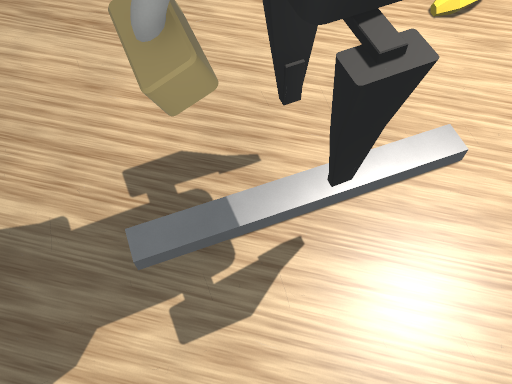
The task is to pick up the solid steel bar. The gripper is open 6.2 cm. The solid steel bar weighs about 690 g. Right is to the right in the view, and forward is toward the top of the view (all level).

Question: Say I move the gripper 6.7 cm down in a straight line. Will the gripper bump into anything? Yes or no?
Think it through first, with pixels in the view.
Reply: Path of the gripper's tip: (313, 138) to (304, 192)
Height above the table: 5.7 cm to -1.0 cm
After 5.8 cm, a finger hits the table at (279, 154).
Answer: Yes
